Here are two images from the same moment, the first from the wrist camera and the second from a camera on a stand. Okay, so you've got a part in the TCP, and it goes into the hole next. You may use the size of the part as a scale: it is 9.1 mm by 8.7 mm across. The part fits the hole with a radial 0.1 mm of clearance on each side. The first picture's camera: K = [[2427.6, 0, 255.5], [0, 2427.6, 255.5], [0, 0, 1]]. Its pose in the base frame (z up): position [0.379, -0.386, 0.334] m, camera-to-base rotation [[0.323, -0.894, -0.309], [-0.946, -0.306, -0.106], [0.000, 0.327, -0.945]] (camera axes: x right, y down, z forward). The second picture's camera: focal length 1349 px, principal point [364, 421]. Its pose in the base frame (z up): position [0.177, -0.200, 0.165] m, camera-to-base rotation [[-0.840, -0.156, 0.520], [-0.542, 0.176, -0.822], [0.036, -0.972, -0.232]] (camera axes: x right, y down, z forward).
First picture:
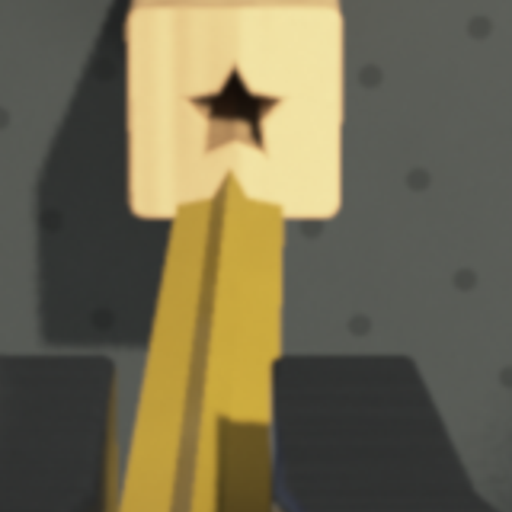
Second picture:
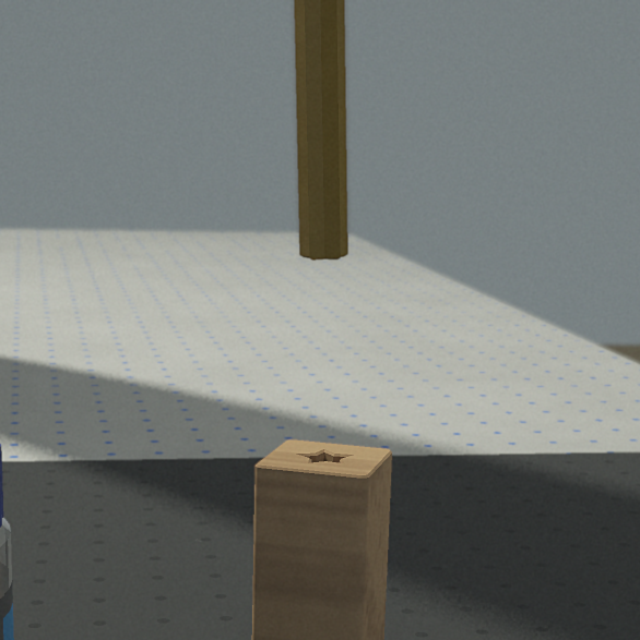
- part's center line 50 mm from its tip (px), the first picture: [209, 425]
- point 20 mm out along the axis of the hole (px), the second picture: [328, 353]
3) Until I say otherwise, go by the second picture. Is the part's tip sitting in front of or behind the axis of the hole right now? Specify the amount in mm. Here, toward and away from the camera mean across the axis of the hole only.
0 mm
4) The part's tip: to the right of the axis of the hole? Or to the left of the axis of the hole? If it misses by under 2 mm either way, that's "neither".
neither
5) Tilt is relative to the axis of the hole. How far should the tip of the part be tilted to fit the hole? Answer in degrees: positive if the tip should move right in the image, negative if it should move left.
-3°
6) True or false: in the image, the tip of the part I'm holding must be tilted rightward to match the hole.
False
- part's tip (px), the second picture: [324, 258]
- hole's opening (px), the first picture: [234, 115]
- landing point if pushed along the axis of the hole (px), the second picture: [318, 456]
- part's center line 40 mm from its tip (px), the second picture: [320, 32]
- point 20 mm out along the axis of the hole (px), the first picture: [232, 174]
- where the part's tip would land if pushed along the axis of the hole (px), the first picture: [234, 102]
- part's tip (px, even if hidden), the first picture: [230, 220]
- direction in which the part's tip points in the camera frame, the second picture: [0.01, 0.97, 0.24]
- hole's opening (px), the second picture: [325, 456]
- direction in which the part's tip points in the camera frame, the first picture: [0.02, -0.29, 0.96]
